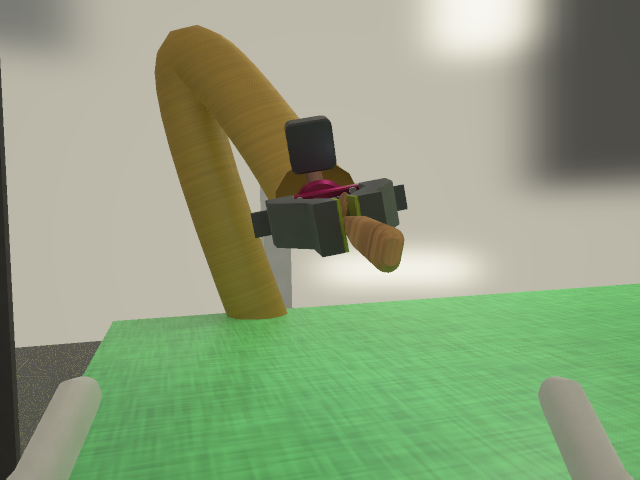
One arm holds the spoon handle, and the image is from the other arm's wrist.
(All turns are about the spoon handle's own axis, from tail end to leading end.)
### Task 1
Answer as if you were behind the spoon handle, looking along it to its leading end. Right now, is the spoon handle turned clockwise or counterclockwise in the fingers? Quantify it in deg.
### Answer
21° counterclockwise
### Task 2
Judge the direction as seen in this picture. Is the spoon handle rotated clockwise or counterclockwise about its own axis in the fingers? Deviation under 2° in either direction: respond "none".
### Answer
Clockwise
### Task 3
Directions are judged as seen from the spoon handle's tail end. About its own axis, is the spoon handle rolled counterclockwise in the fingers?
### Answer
Yes
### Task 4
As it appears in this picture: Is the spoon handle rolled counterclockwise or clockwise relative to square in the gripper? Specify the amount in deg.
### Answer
21° clockwise
